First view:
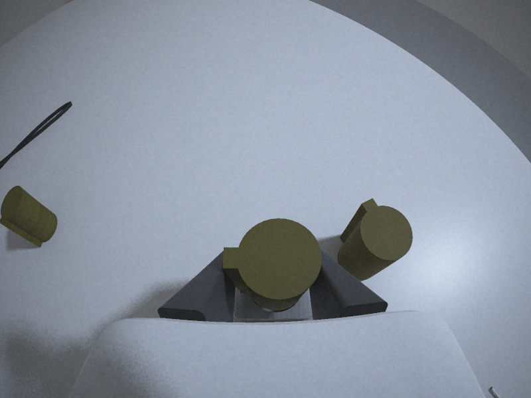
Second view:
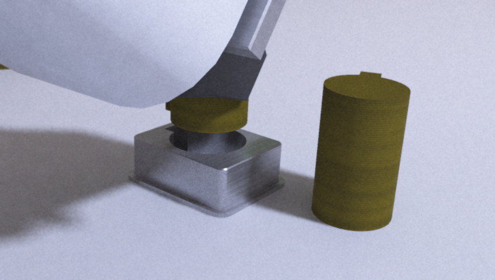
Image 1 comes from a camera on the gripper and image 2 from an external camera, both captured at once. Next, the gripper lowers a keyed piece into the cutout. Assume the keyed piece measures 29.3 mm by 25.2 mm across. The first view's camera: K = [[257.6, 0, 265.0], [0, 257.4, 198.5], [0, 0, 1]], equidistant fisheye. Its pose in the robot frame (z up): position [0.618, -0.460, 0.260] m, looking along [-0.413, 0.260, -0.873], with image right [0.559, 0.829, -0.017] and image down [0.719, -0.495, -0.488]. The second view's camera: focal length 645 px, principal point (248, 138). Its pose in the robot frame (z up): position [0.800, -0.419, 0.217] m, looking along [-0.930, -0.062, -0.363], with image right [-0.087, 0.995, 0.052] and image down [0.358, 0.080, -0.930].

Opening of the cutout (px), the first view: (275, 285)
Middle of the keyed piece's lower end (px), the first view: (276, 282)
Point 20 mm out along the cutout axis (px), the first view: (276, 277)
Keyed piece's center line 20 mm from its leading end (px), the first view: (277, 272)
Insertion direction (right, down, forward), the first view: [0.02, 0.49, 0.87]
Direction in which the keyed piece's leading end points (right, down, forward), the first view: [0.01, 0.49, 0.87]
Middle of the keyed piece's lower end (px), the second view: (209, 119)
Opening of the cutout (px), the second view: (208, 139)
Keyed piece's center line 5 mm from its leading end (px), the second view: (209, 105)
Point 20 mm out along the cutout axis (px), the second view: (209, 81)
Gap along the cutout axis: 7 mm
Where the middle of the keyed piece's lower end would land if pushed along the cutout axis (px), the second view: (208, 138)
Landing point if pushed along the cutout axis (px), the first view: (275, 285)
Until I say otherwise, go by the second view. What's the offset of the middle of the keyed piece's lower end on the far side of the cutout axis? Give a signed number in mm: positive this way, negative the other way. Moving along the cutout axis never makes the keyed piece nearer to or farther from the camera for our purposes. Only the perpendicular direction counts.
0
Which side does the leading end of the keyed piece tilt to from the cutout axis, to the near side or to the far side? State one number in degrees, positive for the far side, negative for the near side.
0
